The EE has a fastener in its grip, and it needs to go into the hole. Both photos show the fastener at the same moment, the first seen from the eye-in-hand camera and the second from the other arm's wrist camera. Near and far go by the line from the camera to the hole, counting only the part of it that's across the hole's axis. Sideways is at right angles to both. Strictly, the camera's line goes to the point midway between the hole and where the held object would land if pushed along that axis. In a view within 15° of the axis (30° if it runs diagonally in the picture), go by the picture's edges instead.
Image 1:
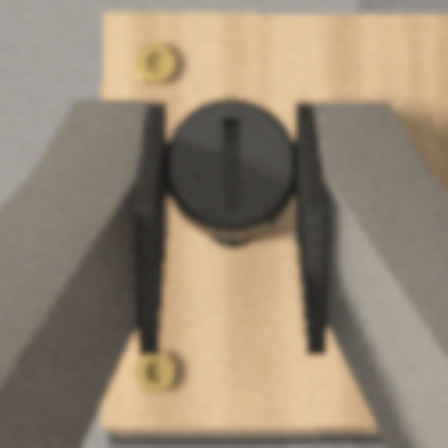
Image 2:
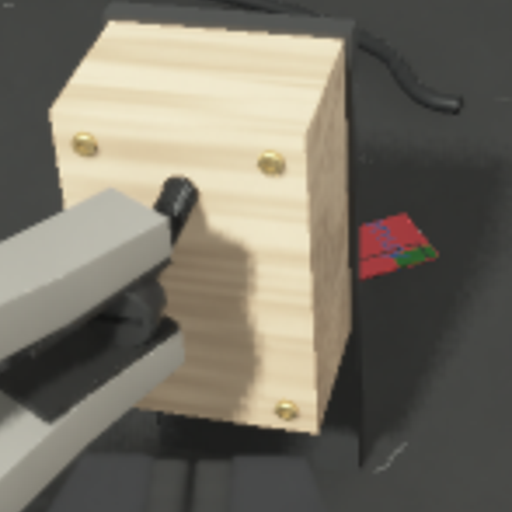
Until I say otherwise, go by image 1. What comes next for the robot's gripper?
It's lined up and straight, so guide it straight in.
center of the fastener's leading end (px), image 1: [233, 217]
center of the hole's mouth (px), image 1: [233, 217]
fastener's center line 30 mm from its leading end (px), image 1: [231, 167]
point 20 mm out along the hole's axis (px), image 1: [232, 186]
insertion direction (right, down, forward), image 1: [-0.12, 0.32, 0.94]
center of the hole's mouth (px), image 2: [181, 191]
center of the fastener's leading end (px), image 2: [180, 191]
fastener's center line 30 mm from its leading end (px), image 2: [121, 310]
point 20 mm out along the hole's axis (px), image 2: [142, 268]
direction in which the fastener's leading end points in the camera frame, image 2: [0.21, -0.56, 0.80]
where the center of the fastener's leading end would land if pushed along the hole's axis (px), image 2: [181, 191]
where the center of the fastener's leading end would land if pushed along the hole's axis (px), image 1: [233, 217]
